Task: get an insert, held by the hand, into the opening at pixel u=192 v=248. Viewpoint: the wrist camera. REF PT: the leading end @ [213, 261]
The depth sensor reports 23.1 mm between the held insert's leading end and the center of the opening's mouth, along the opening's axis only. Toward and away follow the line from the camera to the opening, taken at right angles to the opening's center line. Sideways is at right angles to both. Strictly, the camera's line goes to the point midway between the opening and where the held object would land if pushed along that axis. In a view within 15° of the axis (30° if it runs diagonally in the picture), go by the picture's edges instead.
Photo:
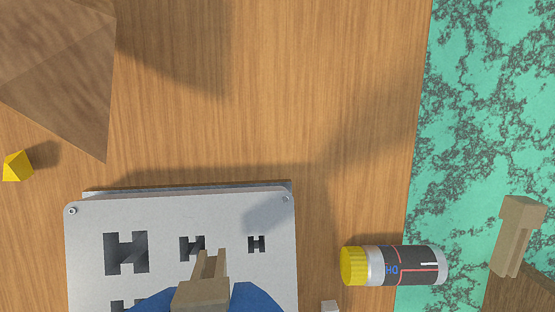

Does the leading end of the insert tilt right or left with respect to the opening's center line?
left

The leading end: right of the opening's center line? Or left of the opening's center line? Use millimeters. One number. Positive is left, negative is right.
-13.7

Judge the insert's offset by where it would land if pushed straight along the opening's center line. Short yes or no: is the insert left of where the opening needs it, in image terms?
No

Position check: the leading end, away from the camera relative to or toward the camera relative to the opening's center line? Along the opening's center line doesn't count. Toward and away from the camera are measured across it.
toward

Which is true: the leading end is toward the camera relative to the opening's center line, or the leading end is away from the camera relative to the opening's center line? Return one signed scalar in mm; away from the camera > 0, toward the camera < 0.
-6.5

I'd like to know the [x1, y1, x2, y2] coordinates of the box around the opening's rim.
[179, 235, 205, 261]

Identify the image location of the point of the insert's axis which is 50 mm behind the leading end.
[204, 308]

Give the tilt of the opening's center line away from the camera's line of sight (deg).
20.1°

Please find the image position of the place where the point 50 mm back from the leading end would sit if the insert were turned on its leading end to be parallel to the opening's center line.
[197, 309]

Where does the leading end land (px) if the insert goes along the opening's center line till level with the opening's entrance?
[218, 247]

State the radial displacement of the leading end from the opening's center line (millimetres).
15.1 mm
